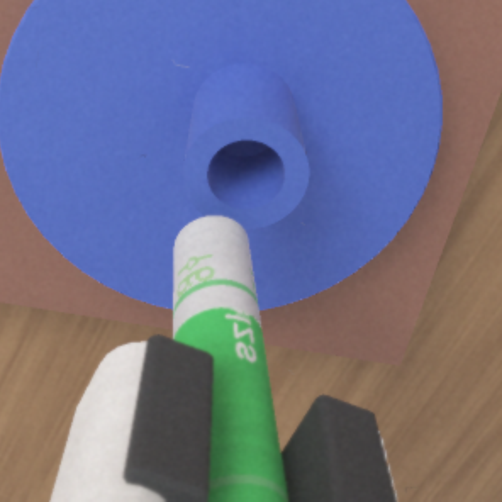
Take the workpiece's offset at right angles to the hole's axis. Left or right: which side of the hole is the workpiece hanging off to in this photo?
left

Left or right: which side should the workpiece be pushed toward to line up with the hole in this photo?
right

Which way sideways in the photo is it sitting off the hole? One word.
left

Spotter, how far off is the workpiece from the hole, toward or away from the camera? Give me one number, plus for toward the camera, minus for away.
-13.0 mm

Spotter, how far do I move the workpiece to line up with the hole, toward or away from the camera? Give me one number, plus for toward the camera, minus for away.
+13.0 mm

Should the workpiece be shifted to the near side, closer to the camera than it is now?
Yes

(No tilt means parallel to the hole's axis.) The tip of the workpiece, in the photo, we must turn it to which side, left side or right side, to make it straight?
right

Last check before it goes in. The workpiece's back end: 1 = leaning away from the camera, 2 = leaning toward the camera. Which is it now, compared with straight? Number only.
1

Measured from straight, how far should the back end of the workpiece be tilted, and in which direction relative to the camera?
4°, toward the camera

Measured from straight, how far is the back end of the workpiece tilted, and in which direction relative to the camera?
4°, away from the camera
